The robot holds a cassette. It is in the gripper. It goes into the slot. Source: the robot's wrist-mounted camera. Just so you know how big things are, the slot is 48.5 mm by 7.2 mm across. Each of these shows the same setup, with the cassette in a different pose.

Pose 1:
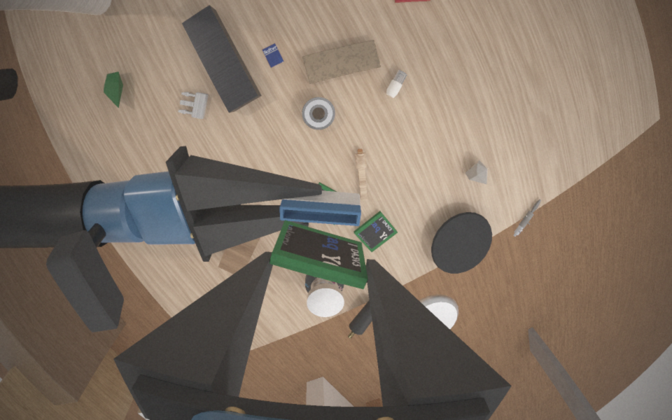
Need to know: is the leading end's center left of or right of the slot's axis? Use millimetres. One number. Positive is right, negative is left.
2.3
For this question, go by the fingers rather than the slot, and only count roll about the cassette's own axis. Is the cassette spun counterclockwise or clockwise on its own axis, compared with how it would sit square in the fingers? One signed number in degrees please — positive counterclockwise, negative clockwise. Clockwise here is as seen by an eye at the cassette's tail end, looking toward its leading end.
-13

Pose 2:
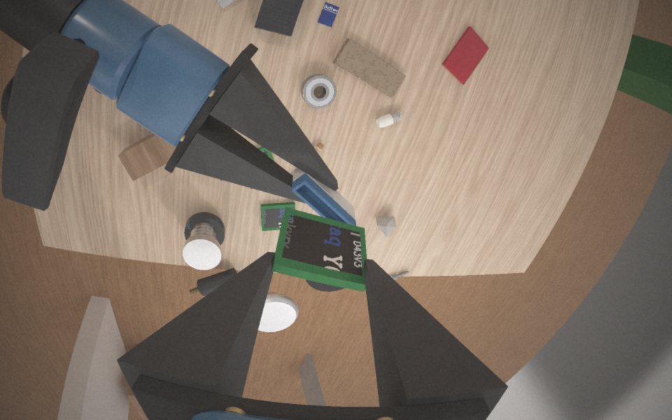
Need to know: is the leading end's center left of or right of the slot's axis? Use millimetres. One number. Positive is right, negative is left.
-1.1
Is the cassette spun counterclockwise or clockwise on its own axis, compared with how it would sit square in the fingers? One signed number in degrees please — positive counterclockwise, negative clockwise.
-14

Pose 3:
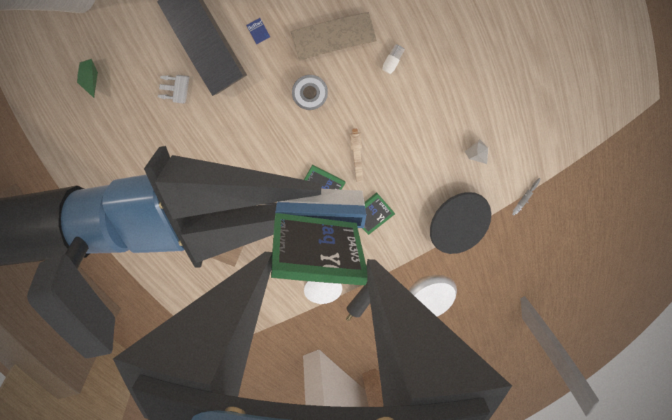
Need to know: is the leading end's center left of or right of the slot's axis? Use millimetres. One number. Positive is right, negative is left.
-2.8
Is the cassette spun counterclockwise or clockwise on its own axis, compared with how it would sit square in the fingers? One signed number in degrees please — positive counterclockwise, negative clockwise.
-9

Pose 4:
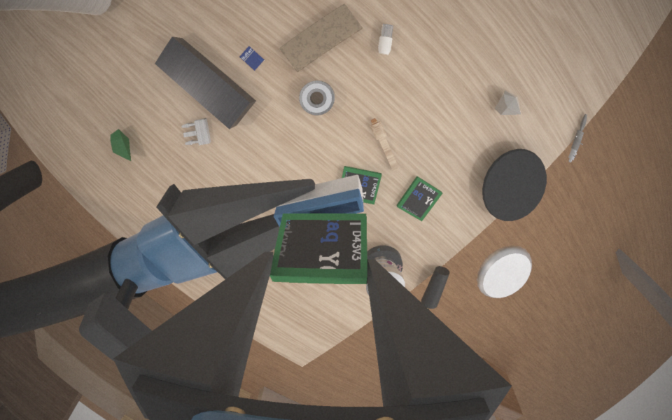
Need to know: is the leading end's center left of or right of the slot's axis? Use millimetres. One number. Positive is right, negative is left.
3.9
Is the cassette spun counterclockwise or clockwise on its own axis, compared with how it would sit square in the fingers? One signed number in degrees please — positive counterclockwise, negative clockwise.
8

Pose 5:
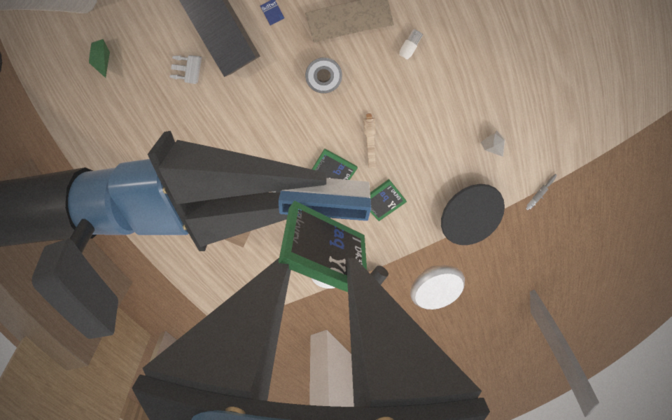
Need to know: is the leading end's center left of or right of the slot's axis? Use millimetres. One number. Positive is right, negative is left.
2.7
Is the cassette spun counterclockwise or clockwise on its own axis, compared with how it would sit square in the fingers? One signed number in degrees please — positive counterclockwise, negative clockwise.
-28

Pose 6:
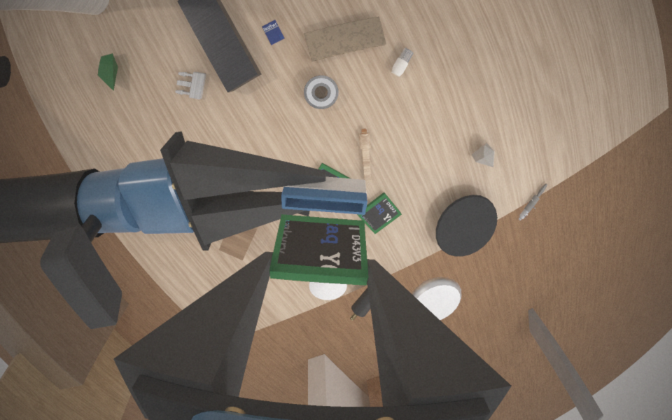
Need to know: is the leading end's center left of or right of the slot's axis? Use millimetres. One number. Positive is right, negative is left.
0.0
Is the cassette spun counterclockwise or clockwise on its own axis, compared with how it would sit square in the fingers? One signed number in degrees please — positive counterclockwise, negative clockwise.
0

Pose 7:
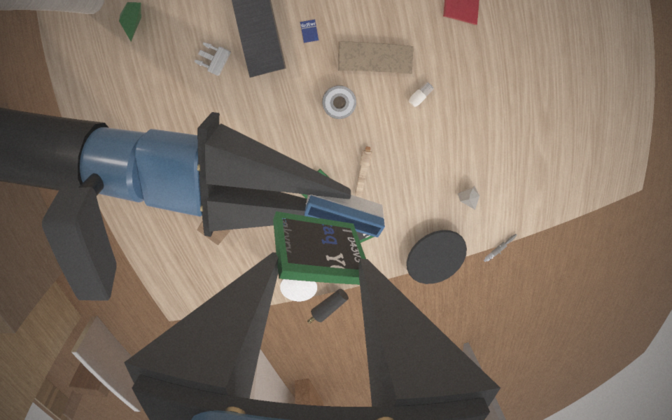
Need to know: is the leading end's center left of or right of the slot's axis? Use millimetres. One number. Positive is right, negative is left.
-18.5
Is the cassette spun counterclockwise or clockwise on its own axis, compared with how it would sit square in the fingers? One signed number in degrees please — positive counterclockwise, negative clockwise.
-17

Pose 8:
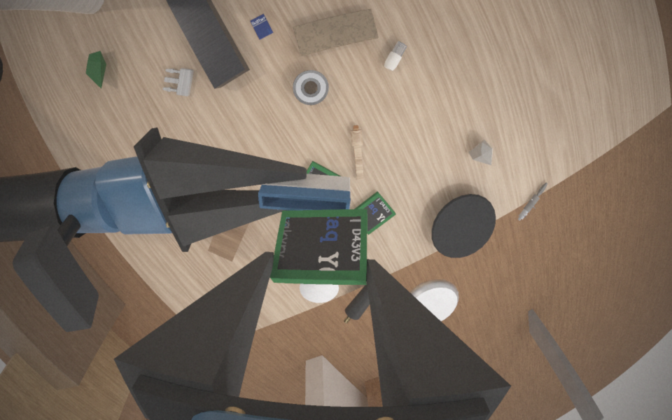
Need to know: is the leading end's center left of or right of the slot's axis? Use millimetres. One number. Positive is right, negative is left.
12.2
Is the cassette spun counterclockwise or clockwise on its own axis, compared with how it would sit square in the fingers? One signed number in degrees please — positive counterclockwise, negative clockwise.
11
